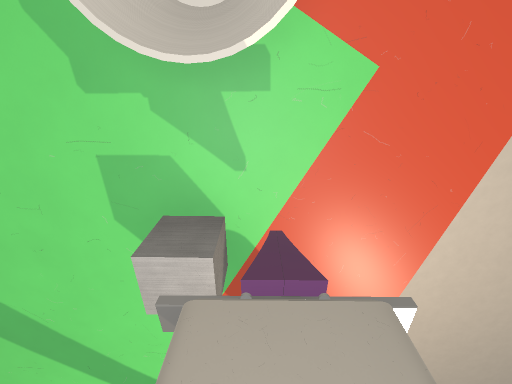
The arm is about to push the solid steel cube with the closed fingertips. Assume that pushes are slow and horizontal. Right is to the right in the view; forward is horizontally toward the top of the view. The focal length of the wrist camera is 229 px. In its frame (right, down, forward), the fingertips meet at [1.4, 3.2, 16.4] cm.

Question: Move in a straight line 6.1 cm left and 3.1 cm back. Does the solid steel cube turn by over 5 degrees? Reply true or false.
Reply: false

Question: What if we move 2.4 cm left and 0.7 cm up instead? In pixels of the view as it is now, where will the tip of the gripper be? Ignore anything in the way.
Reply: [242, 241]

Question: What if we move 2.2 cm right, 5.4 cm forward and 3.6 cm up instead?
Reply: [331, 185]

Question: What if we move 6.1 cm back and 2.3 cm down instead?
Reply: [272, 277]

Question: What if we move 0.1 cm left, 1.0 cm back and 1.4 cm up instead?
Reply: [274, 259]
